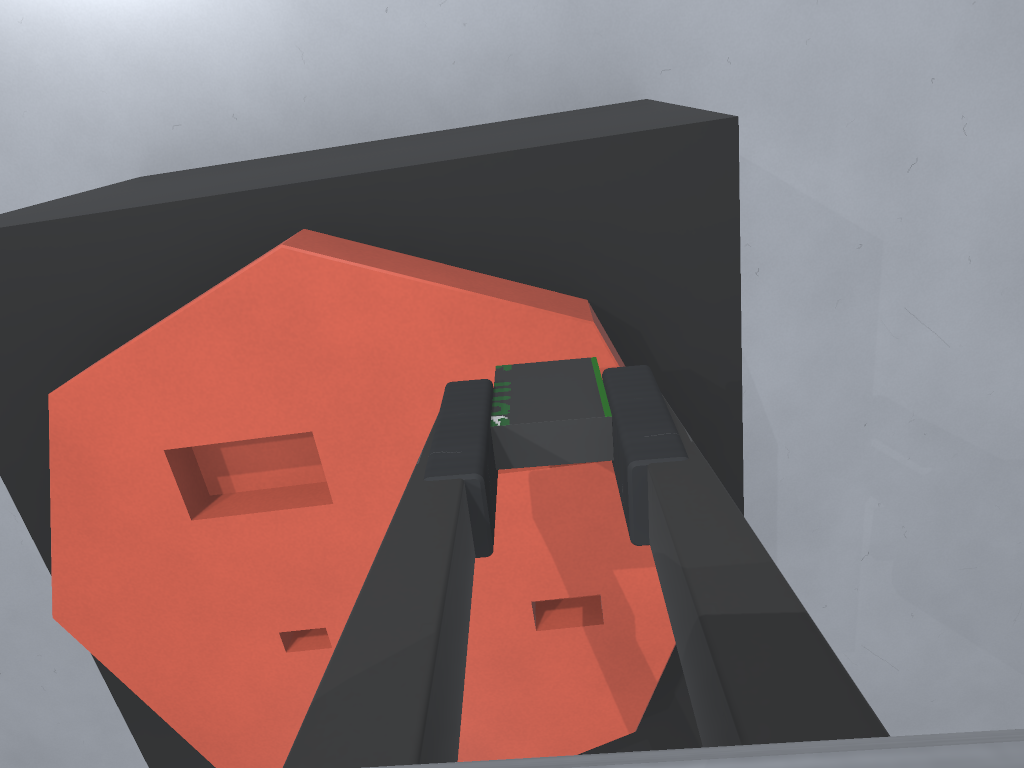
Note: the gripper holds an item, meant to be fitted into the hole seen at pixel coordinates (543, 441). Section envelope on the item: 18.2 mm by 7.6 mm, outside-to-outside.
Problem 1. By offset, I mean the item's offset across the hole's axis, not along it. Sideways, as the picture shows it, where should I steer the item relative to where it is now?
Further left
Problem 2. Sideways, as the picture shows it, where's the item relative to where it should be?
Too far right
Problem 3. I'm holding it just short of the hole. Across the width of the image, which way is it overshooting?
To the right.
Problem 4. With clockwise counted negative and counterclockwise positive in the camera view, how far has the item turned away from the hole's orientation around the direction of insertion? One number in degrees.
-2°
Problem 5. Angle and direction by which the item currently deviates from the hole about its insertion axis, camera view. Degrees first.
2° clockwise
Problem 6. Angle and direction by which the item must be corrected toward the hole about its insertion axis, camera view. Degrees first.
2° counterclockwise
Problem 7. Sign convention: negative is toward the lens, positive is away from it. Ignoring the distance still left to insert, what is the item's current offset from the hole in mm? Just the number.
-20.9
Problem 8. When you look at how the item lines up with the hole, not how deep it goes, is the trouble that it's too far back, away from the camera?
No
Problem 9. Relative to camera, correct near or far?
Far
